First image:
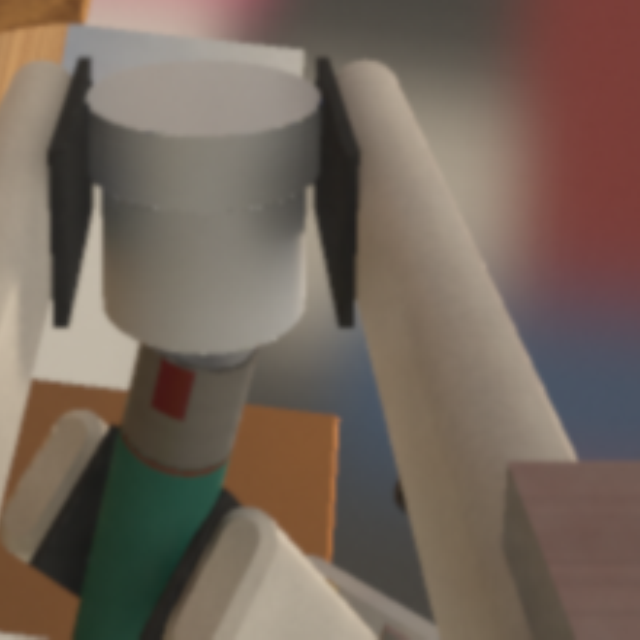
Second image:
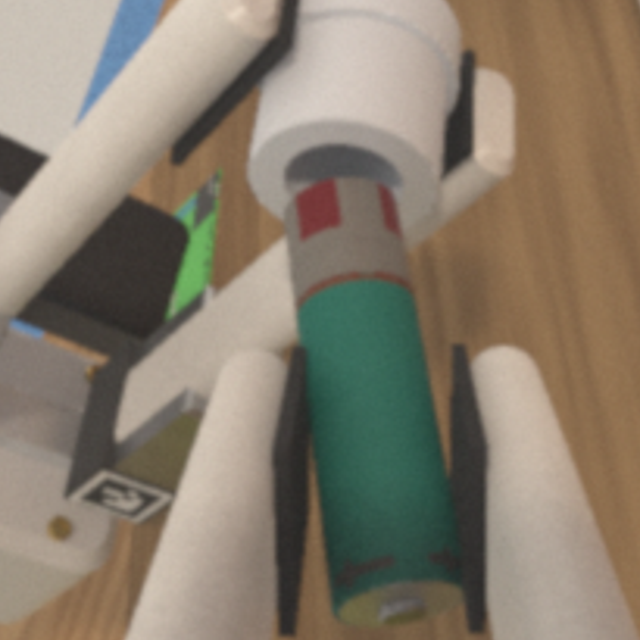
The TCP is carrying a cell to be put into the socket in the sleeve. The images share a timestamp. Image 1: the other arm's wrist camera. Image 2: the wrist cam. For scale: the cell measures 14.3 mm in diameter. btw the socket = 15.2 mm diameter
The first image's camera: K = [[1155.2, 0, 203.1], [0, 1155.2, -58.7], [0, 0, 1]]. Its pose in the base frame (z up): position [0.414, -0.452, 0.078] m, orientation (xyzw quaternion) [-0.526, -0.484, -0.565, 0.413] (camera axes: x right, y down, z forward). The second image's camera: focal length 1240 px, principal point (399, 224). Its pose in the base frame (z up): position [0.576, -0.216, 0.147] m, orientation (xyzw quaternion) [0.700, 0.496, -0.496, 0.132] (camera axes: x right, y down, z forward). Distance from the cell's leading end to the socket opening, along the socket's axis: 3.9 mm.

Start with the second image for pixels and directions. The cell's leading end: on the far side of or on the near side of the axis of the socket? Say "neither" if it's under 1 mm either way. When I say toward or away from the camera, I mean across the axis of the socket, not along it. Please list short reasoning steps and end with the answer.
The second image: leading end at (340, 210), socket at (343, 183)
The first image: leading end at (201, 332), socket at (203, 301)
Let g be the gap along the axis, d the offset away from the second image's camera, and s the offset to the right in the second image
s ≈ 0.0 mm
In the second image it looks 3.3 mm out along the axis: 0.77 g + 0.63 d = 3.3
In the first image it looks -0.2 mm across the axis (right is positive): -0.5 d - 0.87 s = -0.2
Solving: g = 4.0 mm, d = 0.4 mm
So: neither
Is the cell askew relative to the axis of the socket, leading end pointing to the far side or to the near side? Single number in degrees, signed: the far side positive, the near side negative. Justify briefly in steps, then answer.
If it were straight, the cell would be seen about 52° from end-on
It's seen about 54° from end-on
Its rear end leans 54 - 52 = 2° to the far side, so its leading end points to the near side
So: -2
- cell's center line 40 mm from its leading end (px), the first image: (137, 590)
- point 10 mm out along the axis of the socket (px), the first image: (203, 376)
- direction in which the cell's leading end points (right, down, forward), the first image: [0.21, -0.94, -0.28]
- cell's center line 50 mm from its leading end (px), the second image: (401, 605)
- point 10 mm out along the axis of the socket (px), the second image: (335, 247)
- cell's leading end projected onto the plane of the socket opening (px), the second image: (343, 186)
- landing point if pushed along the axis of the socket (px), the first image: (201, 303)
